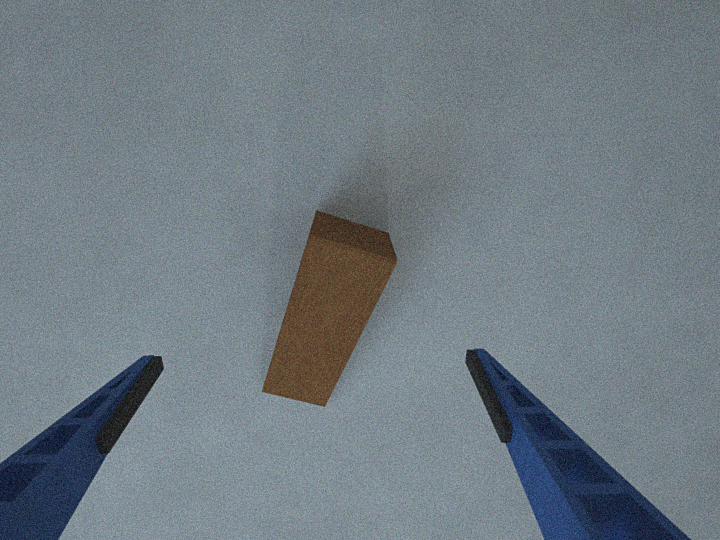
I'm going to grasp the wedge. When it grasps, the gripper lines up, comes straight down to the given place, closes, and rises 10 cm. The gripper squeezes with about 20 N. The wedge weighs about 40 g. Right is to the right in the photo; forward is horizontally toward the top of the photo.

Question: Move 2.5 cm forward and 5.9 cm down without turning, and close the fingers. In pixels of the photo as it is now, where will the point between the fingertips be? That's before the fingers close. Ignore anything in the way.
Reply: [322, 226]

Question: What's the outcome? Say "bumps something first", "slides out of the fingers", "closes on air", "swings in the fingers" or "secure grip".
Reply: slides out of the fingers
